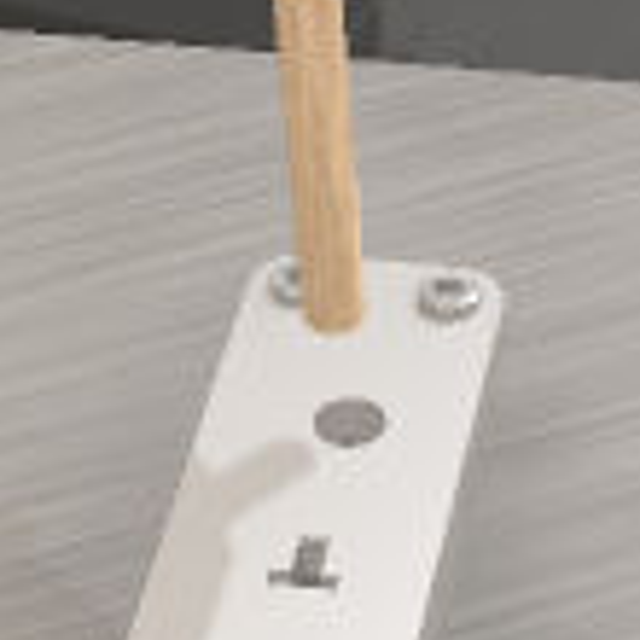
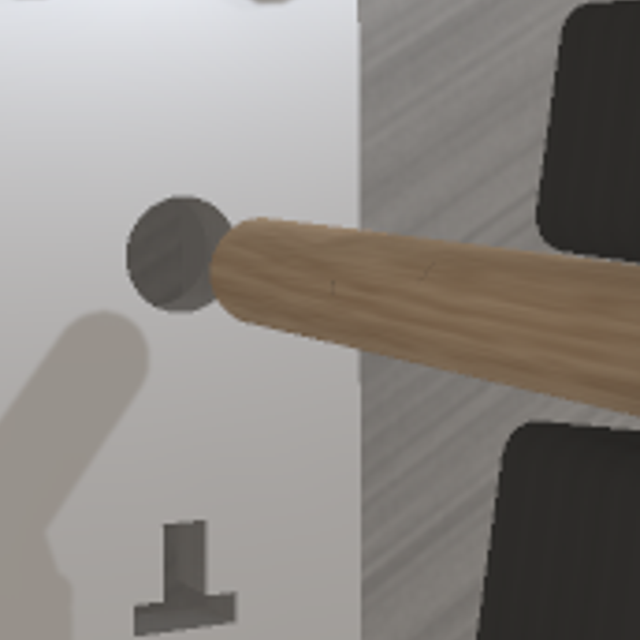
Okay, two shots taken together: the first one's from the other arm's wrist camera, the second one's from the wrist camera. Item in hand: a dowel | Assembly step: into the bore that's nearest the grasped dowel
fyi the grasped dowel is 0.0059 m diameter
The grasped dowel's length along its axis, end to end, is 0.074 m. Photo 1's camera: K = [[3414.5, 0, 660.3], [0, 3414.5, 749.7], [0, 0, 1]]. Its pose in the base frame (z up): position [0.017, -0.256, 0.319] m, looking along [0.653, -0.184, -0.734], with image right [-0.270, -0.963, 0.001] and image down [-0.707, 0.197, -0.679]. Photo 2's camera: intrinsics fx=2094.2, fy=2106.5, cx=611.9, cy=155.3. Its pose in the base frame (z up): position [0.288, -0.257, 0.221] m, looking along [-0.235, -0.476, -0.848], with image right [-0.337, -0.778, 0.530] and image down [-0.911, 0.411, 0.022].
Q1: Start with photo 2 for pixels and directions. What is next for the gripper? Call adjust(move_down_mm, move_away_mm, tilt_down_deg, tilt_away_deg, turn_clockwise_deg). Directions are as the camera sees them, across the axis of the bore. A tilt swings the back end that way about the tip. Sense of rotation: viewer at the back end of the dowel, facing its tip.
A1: adjust(-0.1, 0.5, 0, 0, 0)
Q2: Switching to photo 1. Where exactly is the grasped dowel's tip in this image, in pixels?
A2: [335, 314]
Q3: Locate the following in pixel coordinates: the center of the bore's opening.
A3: [349, 422]
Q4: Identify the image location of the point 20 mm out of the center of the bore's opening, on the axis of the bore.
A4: [335, 259]
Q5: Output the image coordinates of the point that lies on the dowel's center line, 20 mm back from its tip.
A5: [320, 141]
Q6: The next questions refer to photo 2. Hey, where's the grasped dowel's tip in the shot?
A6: [260, 270]
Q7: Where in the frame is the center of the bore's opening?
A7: [182, 254]
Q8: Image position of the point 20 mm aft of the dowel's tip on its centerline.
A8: [425, 301]
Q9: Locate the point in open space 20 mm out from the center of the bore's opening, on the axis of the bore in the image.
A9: [317, 278]
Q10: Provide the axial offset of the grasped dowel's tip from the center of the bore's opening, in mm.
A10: 13.4
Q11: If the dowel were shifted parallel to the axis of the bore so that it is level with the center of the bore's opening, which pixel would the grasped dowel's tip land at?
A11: [174, 255]
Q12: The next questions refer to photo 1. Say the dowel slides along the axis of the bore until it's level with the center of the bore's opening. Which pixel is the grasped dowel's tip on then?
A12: [344, 421]
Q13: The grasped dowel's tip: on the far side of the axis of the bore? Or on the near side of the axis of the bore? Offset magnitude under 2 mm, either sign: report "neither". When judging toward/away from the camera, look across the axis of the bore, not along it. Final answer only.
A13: neither
